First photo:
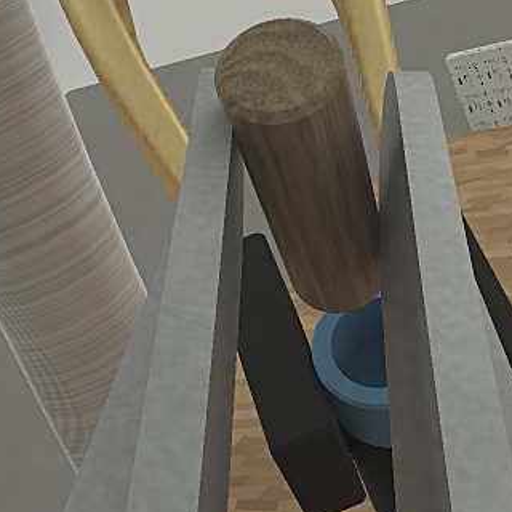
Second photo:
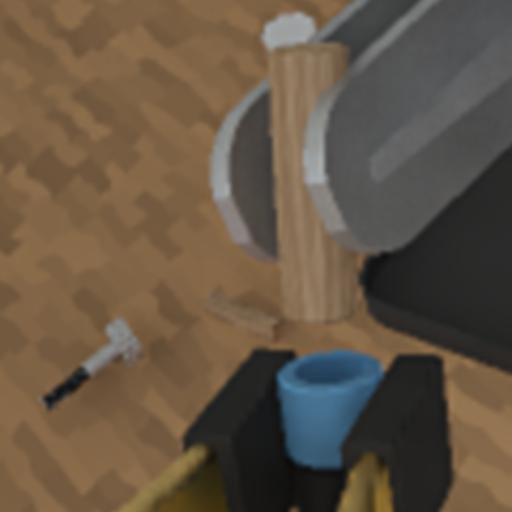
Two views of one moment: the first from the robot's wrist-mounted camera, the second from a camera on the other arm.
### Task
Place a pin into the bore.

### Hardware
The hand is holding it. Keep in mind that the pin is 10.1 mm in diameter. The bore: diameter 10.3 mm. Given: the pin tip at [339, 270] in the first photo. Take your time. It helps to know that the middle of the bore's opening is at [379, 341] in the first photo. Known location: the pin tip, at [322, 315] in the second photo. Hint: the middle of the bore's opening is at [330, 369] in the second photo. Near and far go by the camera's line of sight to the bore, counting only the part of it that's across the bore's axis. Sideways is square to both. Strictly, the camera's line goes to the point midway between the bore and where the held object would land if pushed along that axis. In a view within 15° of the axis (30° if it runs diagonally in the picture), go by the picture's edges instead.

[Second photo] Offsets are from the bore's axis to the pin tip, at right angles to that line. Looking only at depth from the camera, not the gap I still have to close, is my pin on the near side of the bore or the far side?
It's on the near side.

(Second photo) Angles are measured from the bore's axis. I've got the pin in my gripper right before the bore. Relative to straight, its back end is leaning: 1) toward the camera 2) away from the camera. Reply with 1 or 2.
2

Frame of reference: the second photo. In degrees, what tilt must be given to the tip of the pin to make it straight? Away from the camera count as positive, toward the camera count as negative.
+3°

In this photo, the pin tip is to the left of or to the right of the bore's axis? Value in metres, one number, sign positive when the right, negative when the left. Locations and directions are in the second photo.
-0.0003

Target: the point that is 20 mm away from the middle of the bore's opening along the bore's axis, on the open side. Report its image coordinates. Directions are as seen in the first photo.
[350, 246]

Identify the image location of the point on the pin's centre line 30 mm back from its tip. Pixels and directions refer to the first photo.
[288, 99]

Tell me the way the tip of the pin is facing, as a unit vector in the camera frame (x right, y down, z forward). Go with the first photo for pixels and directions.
[0.17, 0.56, 0.81]

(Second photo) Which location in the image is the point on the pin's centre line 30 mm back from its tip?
[309, 83]

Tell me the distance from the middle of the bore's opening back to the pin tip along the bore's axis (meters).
0.0094 m

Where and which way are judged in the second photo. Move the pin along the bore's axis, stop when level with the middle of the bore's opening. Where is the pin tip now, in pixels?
[329, 382]

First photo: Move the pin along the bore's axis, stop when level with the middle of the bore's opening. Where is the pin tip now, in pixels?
[353, 312]

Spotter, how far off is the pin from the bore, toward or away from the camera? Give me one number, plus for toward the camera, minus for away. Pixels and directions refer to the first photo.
-4.1 mm
